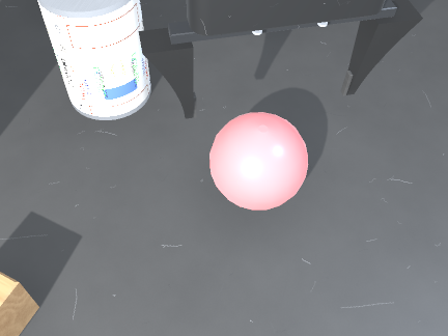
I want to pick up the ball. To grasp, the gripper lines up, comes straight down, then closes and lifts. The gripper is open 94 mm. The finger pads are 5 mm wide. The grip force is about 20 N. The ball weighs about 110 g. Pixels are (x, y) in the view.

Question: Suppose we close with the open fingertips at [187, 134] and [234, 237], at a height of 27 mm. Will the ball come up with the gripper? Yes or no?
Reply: No
